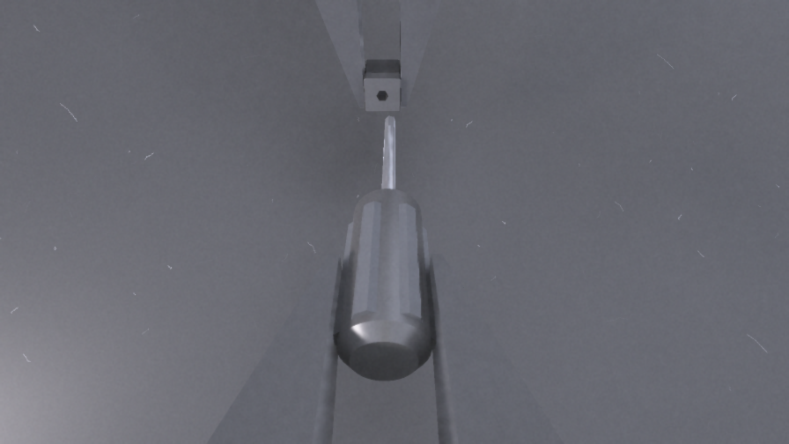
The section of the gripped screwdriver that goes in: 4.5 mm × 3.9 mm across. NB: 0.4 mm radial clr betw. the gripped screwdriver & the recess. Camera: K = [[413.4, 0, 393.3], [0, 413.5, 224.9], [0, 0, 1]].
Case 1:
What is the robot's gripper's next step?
Tilt the gripped screwdriver's back end 3 degrees away from the camera, pivoting on its tip. Turn it 12 degrees counterclockwise, as seen from its back end. Move the gripped screwdriver 3.7 mm left and 6.0 mm toward the camera. Then push it straight in.
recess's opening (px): (382, 96)
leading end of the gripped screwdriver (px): (390, 120)
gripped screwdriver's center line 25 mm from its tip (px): (389, 148)
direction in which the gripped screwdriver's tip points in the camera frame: [0.00, -0.63, 0.78]
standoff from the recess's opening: 11.0 mm
